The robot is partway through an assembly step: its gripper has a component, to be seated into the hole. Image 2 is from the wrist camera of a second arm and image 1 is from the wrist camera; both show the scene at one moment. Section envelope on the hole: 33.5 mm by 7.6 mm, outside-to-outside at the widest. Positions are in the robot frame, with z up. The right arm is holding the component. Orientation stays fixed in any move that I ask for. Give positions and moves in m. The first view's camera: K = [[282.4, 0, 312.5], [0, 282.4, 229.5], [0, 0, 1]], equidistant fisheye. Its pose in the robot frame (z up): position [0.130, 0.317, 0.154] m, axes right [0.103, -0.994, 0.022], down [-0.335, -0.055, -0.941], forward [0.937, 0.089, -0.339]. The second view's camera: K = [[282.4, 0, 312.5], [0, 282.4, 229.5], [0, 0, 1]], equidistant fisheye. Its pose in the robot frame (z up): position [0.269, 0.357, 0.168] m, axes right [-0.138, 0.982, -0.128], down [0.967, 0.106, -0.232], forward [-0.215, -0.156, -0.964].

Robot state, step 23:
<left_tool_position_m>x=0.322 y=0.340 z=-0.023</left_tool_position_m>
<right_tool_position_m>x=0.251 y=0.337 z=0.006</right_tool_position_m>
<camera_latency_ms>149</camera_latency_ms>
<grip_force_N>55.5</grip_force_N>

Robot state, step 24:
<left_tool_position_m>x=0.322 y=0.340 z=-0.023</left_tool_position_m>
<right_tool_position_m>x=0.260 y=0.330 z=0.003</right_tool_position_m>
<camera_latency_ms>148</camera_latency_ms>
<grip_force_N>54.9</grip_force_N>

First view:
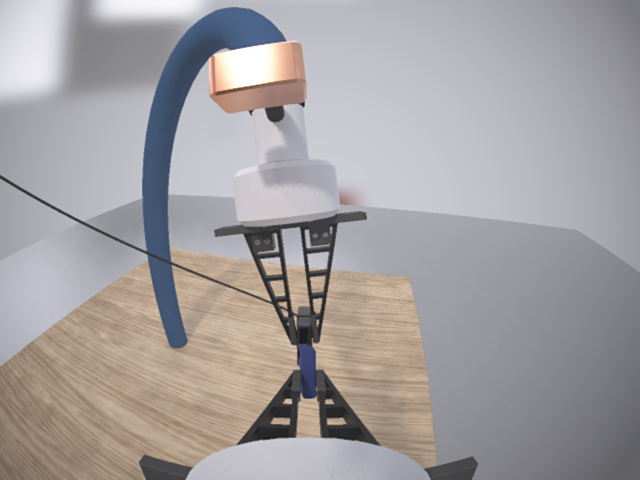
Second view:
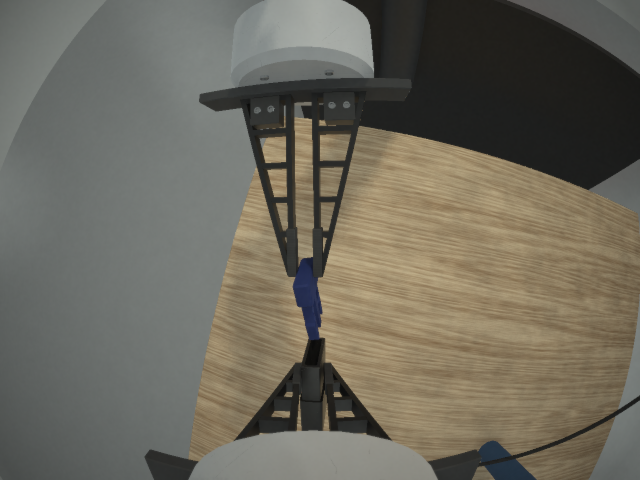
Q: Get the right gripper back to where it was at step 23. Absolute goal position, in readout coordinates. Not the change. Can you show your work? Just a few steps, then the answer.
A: Now at x=0.260 y=0.330 z=0.003
Move by x=-0.009 y=0.007 z=0.003
x: 0.260 - 0.009 = 0.251
y: 0.330 + 0.007 = 0.337
z: 0.003 + 0.003 = 0.006
Final answer: x=0.251 y=0.337 z=0.006

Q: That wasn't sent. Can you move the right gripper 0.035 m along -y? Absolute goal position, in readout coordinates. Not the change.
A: x=0.260 y=0.295 z=0.003

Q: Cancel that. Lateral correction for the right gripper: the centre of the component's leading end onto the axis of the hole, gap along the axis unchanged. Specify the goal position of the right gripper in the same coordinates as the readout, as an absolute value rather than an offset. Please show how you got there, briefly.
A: Now at x=0.260 y=0.330 z=0.003
Move by x=0.002 y=-0.001 z=0.006
x: 0.260 + 0.002 = 0.262
y: 0.330 - 0.001 = 0.329
z: 0.003 + 0.006 = 0.009
Final answer: x=0.262 y=0.329 z=0.009
